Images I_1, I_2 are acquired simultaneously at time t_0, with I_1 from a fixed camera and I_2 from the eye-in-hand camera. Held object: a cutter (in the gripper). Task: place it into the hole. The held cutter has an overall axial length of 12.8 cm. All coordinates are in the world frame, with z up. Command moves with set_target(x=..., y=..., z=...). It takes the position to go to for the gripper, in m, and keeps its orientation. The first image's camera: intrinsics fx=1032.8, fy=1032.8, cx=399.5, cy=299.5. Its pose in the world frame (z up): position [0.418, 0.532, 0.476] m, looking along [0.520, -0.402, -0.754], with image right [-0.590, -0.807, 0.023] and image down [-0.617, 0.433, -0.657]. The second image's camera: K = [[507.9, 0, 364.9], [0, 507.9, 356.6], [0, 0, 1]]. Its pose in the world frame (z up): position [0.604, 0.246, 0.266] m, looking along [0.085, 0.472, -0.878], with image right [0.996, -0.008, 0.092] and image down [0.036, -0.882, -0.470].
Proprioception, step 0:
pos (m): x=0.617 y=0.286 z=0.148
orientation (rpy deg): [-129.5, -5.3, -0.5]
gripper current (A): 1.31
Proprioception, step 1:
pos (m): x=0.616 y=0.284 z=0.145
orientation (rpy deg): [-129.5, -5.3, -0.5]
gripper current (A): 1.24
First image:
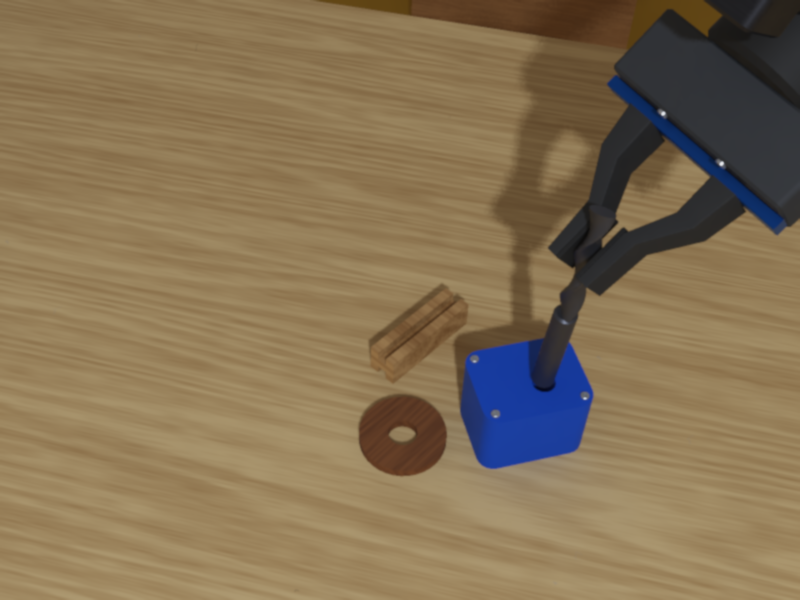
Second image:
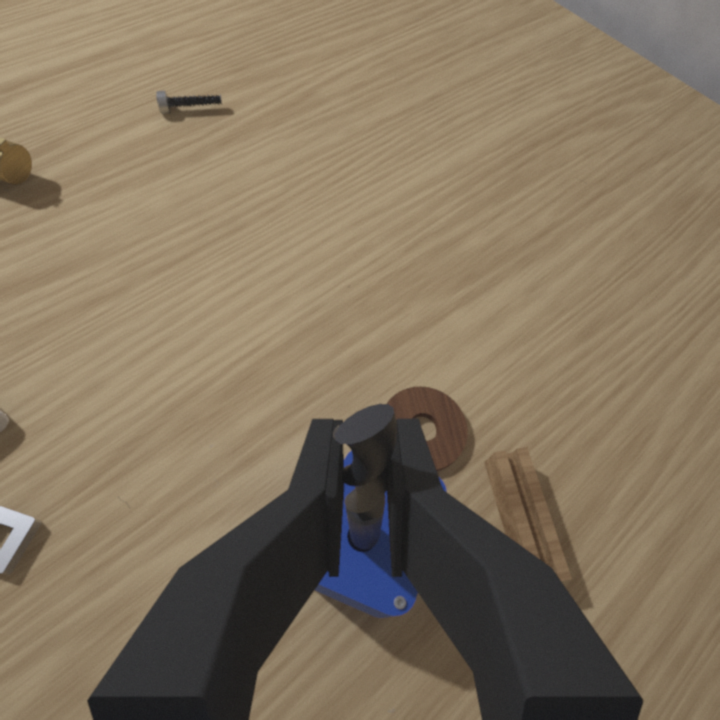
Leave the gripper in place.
set_target(x=0.616, y=0.284, z=0.145)
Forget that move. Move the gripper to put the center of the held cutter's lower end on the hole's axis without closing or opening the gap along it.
set_target(x=0.615, y=0.283, z=0.145)
